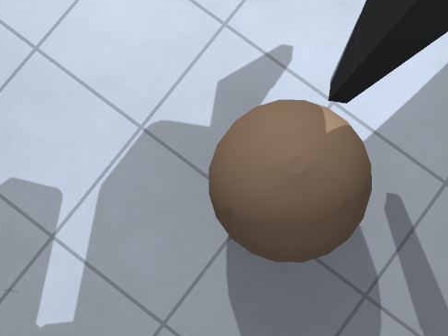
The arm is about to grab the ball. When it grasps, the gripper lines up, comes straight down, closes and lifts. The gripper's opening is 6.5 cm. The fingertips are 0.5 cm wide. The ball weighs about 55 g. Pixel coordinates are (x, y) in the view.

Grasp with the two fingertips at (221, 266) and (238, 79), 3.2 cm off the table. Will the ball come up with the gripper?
No.
